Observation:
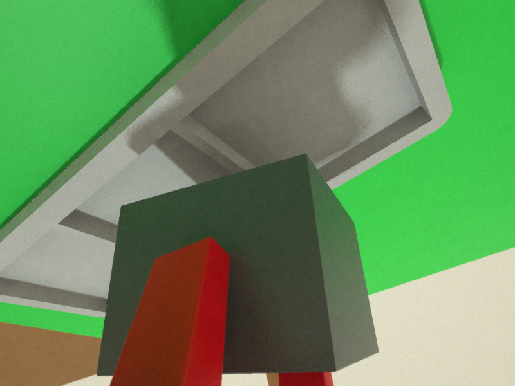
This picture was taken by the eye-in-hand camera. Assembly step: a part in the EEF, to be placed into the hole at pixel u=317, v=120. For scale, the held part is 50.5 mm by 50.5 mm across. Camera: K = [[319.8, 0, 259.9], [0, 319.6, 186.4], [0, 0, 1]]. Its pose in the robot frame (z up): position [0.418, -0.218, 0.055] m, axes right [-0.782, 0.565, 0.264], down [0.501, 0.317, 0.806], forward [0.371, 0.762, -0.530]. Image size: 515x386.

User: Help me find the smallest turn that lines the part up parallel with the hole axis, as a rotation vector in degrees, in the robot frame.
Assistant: [7, -14, -2]
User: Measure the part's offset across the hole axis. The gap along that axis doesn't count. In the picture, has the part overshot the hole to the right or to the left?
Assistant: It has overshot to the left.
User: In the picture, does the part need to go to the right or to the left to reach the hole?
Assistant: It needs to go to the right.
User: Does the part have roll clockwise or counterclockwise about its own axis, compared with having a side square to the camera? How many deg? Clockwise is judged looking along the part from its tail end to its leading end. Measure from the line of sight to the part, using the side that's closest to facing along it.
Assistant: 26° counterclockwise
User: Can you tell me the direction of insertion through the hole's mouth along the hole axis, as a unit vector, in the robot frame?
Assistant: [0.00, 0.14, -0.99]
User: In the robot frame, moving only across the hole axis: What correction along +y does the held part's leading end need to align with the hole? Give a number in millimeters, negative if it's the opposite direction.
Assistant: 0
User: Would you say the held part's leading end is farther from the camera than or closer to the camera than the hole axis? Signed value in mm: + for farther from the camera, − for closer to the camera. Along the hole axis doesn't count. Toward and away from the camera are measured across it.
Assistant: +11
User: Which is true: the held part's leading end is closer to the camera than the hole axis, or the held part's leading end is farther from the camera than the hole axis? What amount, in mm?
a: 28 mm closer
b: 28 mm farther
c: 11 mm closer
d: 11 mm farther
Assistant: d
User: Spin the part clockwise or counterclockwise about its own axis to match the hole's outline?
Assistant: Counterclockwise
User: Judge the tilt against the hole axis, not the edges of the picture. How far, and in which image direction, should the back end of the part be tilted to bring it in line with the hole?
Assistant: 11° to the right
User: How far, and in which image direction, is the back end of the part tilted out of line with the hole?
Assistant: 11° to the left
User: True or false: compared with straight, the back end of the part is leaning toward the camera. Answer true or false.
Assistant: false
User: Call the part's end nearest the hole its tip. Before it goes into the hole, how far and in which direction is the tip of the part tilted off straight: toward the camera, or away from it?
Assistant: 12° toward the camera
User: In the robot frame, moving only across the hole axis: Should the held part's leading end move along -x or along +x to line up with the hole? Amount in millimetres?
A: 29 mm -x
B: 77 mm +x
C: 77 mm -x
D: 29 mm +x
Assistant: A
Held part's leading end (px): [251, 214]
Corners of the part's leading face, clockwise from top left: [121, 205], [306, 152], [354, 222], [223, 246]
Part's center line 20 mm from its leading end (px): [254, 284]
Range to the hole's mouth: 9.8 cm
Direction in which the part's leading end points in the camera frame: [-0.05, -0.90, 0.43]
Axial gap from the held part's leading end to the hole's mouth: 17 mm
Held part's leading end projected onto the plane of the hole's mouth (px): [243, 172]
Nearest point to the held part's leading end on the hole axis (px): [337, 161]
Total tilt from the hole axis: 16°
